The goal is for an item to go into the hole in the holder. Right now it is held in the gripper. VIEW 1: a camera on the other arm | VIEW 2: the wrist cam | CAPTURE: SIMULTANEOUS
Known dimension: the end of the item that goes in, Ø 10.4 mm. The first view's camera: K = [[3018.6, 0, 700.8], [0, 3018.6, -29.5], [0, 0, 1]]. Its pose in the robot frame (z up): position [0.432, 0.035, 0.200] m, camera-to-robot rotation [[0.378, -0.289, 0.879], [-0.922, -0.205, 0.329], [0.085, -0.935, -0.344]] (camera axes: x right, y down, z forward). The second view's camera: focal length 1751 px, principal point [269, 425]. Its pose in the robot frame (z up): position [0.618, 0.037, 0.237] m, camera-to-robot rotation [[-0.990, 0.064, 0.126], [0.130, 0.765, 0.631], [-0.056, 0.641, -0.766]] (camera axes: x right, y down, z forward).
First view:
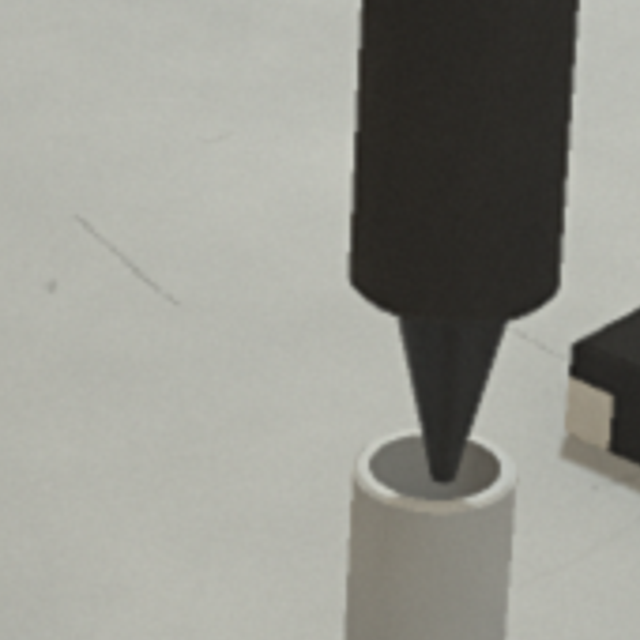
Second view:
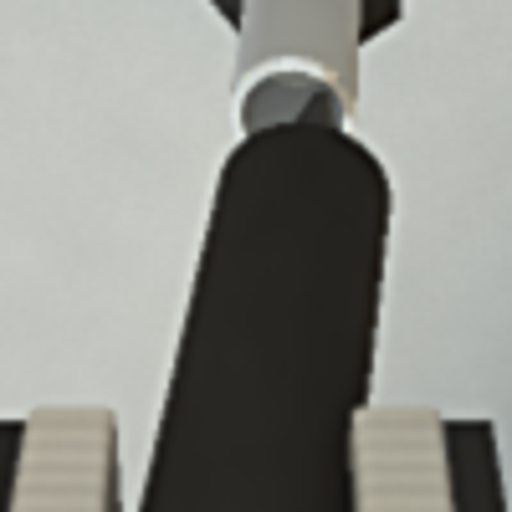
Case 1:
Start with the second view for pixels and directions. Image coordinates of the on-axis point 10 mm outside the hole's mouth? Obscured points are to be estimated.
[287, 165]
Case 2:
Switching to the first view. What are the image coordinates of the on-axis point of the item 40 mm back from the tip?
[469, 22]
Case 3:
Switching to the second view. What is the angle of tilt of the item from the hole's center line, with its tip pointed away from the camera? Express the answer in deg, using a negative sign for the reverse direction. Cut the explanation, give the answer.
-3
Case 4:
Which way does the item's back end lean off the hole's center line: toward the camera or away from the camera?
Away
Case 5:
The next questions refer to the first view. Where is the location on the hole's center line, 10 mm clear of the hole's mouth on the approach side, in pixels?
[441, 362]
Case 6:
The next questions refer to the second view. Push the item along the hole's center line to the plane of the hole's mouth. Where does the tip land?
[321, 94]
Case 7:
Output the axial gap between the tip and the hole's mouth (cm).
0.14 cm
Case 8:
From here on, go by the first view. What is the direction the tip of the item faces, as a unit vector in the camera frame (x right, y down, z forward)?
[-0.08, 0.96, 0.27]
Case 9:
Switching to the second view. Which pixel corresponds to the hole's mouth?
[292, 116]
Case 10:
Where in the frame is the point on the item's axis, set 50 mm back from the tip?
[266, 410]
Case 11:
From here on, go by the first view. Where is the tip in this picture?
[443, 477]
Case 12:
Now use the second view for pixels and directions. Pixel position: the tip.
[321, 100]
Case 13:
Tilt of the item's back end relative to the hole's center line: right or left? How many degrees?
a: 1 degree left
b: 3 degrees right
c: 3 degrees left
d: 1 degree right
c
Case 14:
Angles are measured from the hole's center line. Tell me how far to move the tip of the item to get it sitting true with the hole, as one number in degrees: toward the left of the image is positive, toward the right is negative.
3°
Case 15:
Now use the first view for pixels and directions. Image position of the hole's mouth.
[435, 466]
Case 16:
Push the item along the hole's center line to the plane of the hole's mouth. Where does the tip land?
[442, 492]
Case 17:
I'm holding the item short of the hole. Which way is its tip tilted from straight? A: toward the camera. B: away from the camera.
A
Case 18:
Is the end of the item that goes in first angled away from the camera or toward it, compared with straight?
toward
